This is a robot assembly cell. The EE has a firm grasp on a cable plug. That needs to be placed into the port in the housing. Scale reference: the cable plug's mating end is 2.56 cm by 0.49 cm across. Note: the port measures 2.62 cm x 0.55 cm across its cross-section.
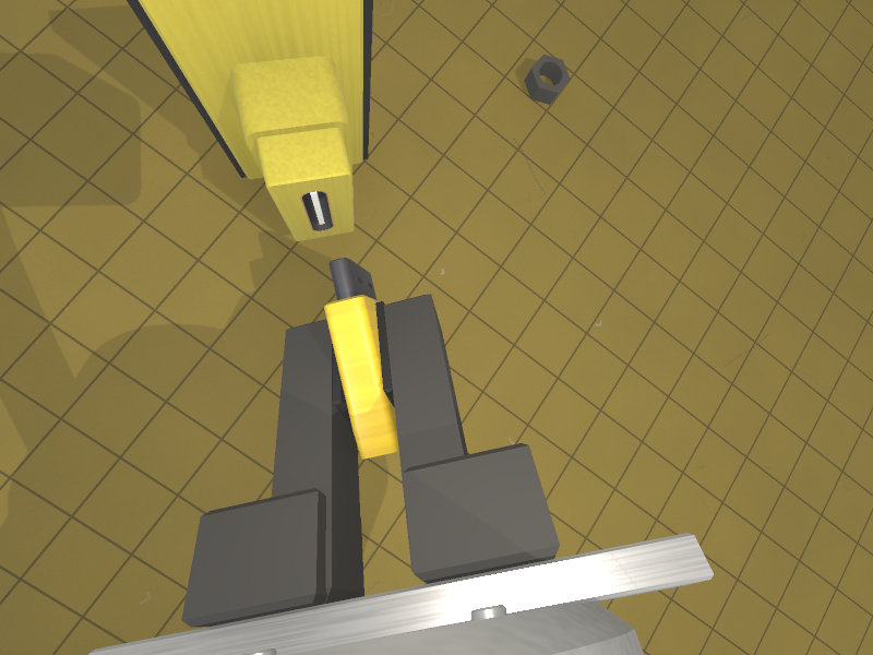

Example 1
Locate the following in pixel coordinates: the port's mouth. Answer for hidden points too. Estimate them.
(319, 213)
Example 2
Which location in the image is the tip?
(351, 268)
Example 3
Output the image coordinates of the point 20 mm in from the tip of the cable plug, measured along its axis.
(370, 346)
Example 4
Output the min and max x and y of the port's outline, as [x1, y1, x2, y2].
[300, 190, 333, 231]
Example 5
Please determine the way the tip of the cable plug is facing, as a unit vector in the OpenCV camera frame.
[-0.23, -0.97, 0.02]
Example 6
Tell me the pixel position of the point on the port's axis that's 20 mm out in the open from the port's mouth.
(336, 290)
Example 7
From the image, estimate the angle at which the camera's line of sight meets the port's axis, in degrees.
69 degrees
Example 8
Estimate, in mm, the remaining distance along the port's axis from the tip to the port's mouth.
15.7 mm
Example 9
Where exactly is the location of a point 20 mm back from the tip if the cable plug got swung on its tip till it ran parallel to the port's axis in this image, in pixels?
(369, 346)
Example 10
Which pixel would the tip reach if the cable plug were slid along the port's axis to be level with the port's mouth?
(337, 207)
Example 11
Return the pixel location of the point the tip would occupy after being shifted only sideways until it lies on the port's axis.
(332, 273)
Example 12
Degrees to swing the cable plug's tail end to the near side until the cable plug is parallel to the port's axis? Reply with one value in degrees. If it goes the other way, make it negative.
1
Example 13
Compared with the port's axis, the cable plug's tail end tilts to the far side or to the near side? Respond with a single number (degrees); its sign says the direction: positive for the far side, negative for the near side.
1
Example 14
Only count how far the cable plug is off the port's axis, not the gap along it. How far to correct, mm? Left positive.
4.8 mm
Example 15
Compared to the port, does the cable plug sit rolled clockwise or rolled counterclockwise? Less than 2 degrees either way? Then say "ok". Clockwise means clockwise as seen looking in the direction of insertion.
Counterclockwise
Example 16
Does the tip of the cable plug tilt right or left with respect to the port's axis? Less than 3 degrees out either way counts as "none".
none
